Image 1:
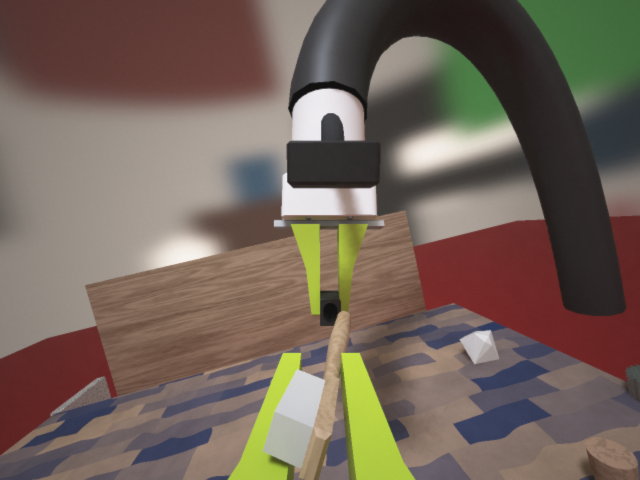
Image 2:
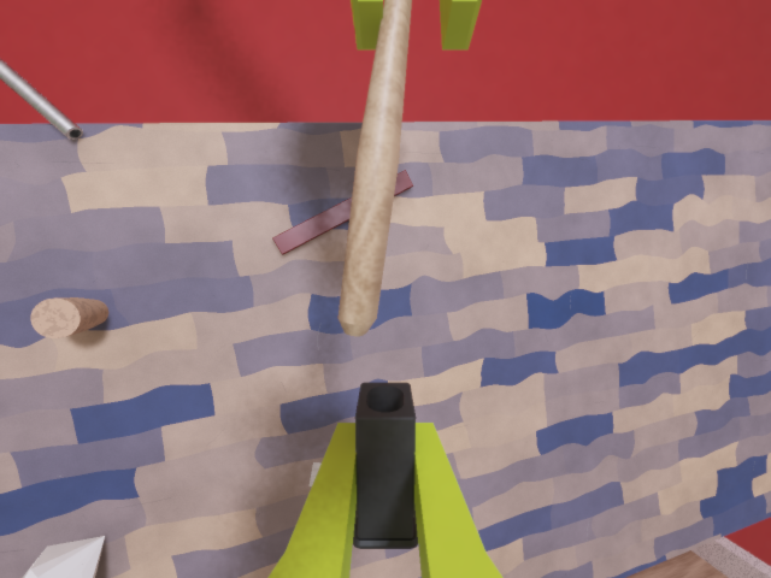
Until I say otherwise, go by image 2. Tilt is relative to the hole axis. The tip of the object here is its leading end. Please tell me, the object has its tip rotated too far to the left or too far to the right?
Too far to the left.

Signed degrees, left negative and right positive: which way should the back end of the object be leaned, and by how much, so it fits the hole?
-8°

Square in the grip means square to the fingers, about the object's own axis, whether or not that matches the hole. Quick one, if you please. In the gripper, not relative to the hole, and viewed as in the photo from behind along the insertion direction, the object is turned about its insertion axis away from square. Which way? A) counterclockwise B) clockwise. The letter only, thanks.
B

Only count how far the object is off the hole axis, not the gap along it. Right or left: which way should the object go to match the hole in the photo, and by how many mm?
Right, 8.1 mm

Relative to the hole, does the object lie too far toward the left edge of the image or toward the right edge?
It lies too far toward the left edge.

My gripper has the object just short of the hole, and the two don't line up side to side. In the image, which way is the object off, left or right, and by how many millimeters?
Left, 8.1 mm

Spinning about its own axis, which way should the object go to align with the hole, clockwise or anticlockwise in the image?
It should go anticlockwise.

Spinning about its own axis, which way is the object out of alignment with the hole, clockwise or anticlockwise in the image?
It's out clockwise.

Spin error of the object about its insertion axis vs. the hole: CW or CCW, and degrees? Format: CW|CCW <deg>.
CW 17
